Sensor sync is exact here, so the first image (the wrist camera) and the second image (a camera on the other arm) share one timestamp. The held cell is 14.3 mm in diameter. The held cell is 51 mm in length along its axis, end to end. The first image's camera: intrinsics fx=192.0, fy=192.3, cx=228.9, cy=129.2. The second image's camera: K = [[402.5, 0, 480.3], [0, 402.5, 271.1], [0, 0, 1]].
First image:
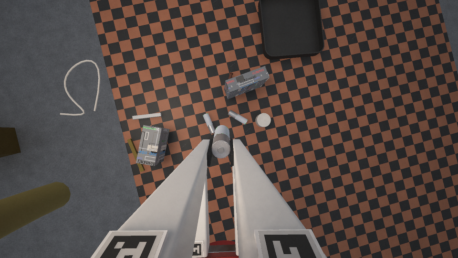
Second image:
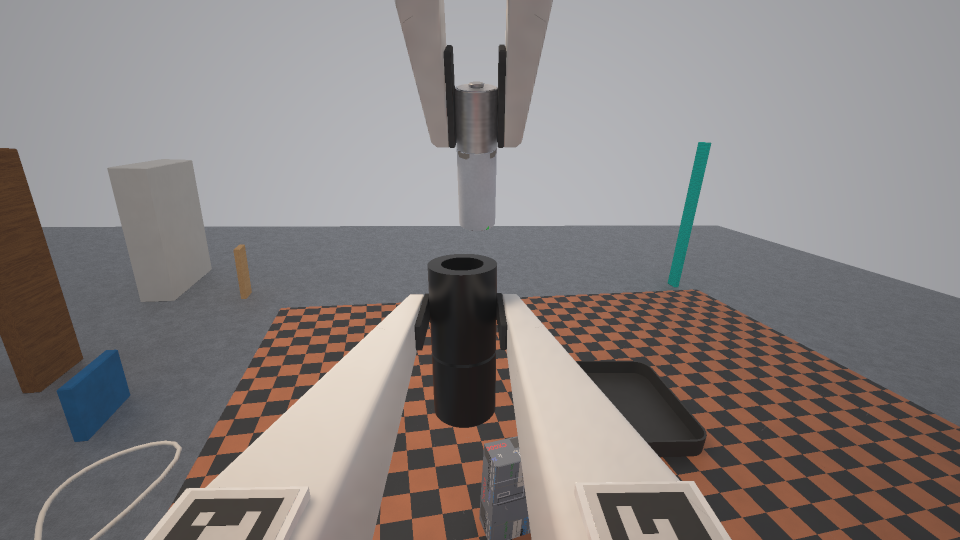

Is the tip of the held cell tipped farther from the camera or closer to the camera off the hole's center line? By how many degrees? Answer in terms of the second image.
Farther, 16°
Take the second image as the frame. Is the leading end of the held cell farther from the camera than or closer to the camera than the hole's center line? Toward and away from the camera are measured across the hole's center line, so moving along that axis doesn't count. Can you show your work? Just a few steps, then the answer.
Tip at (477, 223), hole at (462, 263)
Gap along the axis ≈ 12.4 mm
Pushed straight in, it lands at (477, 252)
Its miss has a component of 10.6 px farther from the camera
Scale that way ≈ 0.75 px/mm
Offset = 10.6 / 0.75 = 14.1 mm
Answer: Farther
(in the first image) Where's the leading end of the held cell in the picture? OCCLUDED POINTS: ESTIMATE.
(222, 132)
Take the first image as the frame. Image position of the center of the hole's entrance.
(217, 145)
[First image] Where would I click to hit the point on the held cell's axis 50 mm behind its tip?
(220, 149)
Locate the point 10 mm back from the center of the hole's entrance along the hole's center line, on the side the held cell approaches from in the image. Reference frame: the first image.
(217, 146)
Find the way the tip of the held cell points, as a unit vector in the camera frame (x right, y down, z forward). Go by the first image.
[-0.02, -0.25, 0.97]
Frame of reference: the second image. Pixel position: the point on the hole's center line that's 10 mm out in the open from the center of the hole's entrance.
(461, 237)
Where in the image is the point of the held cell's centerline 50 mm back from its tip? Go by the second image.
(476, 87)
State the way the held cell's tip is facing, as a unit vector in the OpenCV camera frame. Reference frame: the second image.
[0.00, 0.82, 0.57]
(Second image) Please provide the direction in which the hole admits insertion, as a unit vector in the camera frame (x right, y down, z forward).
[0.00, 0.95, 0.33]
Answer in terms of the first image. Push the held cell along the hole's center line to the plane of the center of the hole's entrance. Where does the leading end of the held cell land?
(222, 132)
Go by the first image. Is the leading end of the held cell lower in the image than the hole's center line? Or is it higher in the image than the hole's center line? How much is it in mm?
Higher, 14.3 mm
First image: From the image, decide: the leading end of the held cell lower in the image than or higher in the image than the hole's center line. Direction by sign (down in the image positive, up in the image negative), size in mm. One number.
-14.3
